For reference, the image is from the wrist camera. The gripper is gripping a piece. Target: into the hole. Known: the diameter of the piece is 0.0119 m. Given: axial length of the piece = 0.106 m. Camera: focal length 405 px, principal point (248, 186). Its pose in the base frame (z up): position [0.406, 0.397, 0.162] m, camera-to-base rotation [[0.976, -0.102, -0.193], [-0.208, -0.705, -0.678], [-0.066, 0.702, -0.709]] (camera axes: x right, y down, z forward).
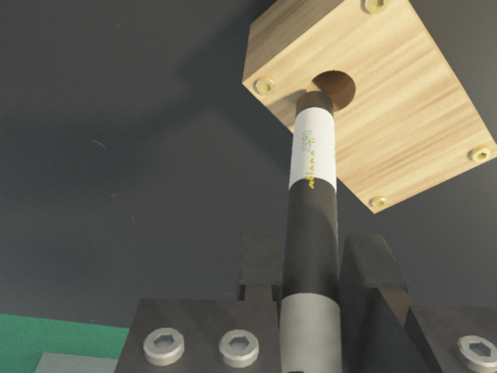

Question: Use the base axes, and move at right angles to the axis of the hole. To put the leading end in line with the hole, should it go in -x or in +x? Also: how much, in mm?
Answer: 5.6 mm +x
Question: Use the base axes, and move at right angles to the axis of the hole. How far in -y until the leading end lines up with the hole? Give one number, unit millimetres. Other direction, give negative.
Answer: -1.8
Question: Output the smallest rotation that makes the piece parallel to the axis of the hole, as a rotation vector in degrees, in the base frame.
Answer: [1, 4, 0]
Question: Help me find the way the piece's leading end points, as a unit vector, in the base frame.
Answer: [0.06, -0.02, -1.00]
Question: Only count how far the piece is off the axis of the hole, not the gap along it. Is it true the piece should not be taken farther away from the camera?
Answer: Yes
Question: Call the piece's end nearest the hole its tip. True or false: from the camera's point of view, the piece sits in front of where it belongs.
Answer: False
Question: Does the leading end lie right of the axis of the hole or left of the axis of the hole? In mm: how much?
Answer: 5.6 mm left
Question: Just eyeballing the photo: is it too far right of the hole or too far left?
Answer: It's too far left.
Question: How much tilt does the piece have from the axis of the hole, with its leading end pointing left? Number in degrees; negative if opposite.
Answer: -3.5
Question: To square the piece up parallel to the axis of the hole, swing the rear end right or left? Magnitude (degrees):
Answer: 3.5° right
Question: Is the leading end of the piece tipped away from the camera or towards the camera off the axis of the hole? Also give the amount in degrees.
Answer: 1.0° away
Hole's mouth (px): (331, 92)
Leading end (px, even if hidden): (314, 105)
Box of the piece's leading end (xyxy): [299, 91, 330, 117]
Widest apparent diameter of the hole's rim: 50 px
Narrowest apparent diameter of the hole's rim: 42 px
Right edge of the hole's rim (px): (355, 88)
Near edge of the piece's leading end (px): (312, 91)
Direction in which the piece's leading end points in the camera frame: [0.13, -0.69, 0.71]
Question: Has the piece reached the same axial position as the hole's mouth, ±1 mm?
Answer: No
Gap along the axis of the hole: 3.3 mm
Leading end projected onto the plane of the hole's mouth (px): (314, 99)
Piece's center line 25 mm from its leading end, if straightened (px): (319, 155)
